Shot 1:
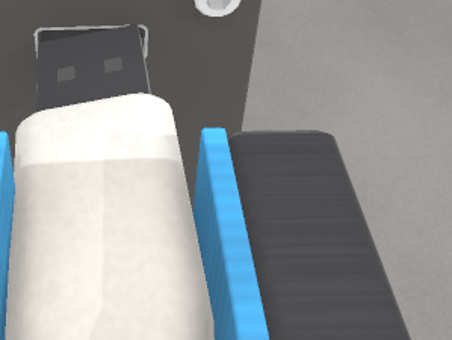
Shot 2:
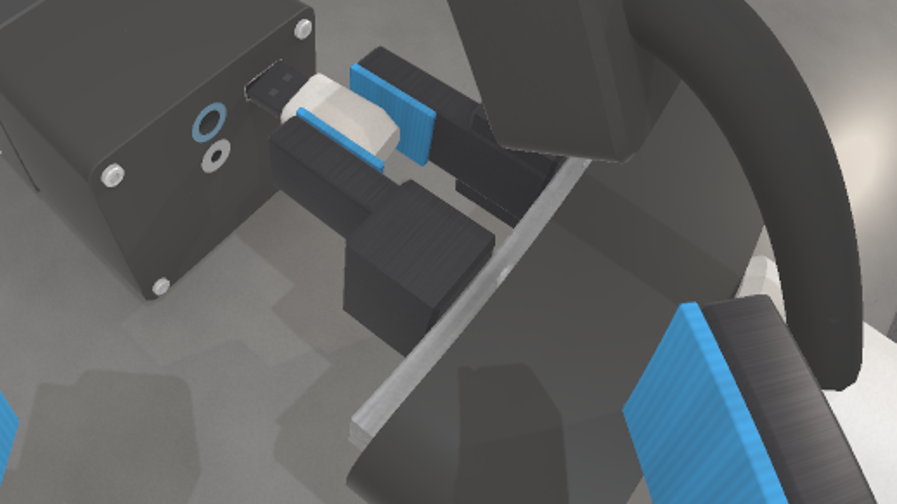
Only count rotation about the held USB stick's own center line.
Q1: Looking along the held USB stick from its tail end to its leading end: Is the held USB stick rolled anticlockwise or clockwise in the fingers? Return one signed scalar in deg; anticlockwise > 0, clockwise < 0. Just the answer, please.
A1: 10

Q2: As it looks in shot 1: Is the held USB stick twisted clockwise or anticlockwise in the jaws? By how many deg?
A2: 10° anticlockwise

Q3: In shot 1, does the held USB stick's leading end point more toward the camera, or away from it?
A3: Away

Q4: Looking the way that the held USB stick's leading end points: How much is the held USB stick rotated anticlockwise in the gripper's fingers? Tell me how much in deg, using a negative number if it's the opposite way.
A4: 10
